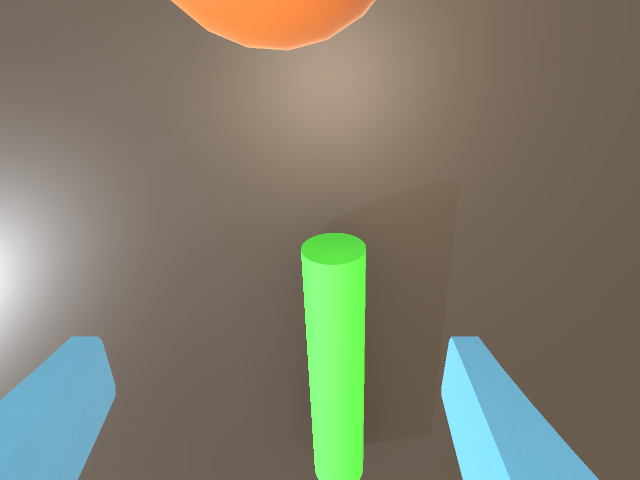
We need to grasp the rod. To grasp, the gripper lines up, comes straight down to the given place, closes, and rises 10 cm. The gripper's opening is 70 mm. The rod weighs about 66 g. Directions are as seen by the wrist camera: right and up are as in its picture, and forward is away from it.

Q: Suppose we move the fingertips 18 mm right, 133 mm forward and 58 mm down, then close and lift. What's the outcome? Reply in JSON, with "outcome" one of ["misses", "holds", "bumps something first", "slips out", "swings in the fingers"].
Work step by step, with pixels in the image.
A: Open fingertips: (268, 409) and (410, 410)
Their height above the table: 15 mm
Way in: clear.
The fingers overlap it by 12 mm from their tips.
Width at the pads: 25 mm
Once gripped, the pads press on it about 5° from head-on.
Weight: about 66 g
Center of mass: (336, 373), 23 mm horizontally from the middle of where it's gripped
The pads can hold that.
Answer: {"outcome": "holds"}

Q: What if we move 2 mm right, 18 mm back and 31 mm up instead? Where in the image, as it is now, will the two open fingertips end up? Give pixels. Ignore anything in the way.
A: (70, 212) and (484, 211)

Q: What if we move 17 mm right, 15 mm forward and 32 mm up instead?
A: (207, 212) and (498, 212)

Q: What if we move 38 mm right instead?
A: (289, 363) and (627, 364)
